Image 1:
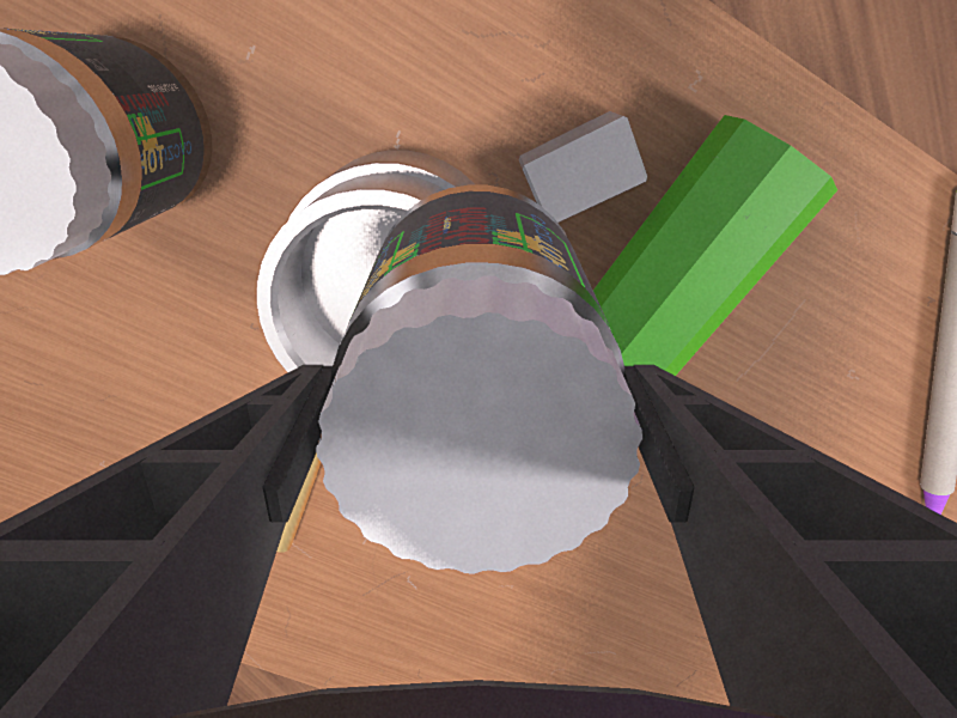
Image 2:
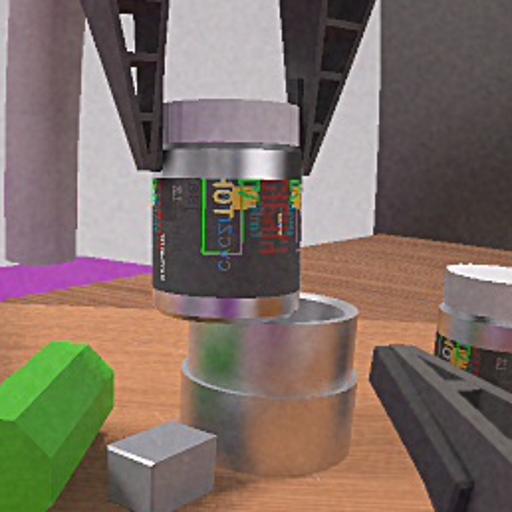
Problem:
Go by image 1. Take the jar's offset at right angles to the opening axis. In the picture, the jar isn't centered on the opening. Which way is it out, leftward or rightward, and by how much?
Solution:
Rightward, 20.4 mm
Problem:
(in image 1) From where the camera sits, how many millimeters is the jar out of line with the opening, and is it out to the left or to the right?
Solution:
20.4 mm, to the right
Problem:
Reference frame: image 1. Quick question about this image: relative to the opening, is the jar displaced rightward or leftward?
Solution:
It's displaced rightward.
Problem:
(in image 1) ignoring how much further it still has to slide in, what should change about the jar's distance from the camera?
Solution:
make it farther
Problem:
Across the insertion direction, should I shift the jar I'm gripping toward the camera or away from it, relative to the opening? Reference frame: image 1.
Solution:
I should shift it away from the camera.
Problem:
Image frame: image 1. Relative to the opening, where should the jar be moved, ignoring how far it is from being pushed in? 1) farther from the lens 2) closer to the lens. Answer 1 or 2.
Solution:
1
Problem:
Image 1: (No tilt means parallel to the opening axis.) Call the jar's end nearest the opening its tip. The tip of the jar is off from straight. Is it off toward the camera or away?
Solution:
toward
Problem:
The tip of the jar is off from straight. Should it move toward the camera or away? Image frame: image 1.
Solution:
away
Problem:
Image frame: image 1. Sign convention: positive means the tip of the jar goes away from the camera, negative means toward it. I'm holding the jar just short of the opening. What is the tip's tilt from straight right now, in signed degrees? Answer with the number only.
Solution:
-2
